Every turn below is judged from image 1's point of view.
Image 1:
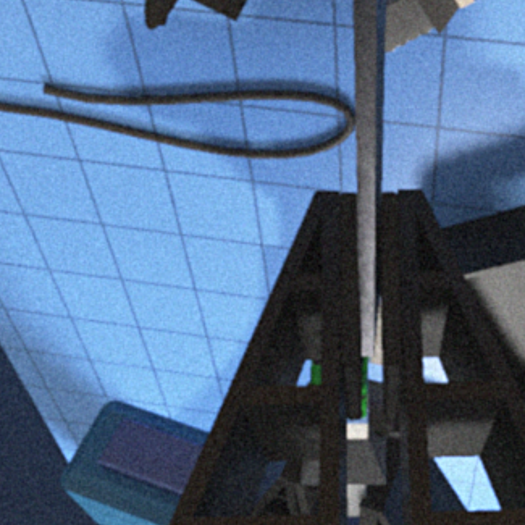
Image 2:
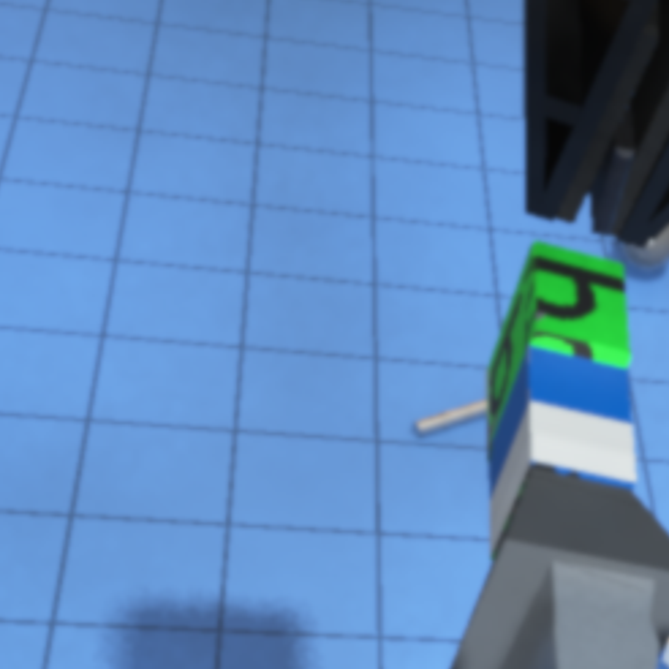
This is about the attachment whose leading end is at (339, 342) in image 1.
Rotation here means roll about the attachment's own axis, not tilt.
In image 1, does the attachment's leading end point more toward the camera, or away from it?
toward

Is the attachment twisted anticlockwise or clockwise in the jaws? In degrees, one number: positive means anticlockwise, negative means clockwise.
20
